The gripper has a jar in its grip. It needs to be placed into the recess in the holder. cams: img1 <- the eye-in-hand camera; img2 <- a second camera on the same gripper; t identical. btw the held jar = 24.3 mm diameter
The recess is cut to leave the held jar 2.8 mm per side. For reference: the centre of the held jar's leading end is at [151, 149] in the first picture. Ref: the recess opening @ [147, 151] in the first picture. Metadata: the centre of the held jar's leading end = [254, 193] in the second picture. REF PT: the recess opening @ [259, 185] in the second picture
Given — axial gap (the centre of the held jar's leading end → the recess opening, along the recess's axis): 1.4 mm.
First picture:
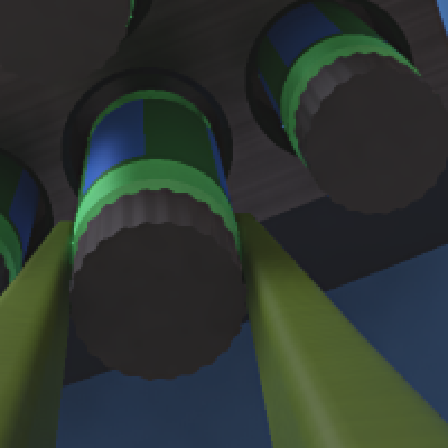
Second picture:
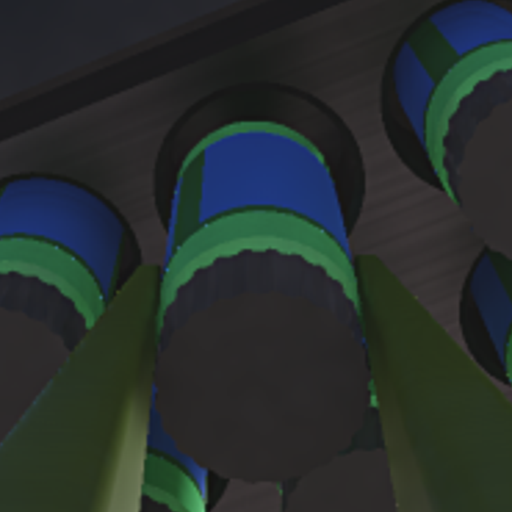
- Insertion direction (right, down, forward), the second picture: [0.04, -0.29, 0.96]
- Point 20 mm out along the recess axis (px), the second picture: [262, 230]
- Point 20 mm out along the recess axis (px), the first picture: [148, 187]
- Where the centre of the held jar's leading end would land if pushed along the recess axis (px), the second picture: [254, 190]
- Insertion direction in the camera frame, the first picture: [0.04, -0.29, 0.96]

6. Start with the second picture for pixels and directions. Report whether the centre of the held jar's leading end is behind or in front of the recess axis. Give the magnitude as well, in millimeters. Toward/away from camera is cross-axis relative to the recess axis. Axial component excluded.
0.8 mm behind

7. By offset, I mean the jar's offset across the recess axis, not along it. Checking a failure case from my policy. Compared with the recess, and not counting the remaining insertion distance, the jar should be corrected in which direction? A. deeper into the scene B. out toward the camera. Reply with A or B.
B
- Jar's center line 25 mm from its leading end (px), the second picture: [257, 253]

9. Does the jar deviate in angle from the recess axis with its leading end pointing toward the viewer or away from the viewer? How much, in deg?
0°

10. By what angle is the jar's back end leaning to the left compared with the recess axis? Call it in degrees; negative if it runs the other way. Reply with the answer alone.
0
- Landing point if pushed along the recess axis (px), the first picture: [151, 147]
